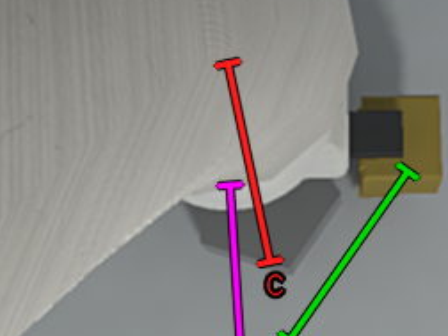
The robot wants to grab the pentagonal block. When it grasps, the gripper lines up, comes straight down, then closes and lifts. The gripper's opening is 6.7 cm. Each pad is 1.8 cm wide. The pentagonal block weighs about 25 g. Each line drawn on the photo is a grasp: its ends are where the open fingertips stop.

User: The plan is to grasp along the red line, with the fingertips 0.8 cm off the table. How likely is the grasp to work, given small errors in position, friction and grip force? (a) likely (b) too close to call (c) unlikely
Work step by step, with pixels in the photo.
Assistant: Open fingertips: (227, 63) and (269, 261)
Way in: a finger hits the pentagonal block at (294, 255).
Answer: c
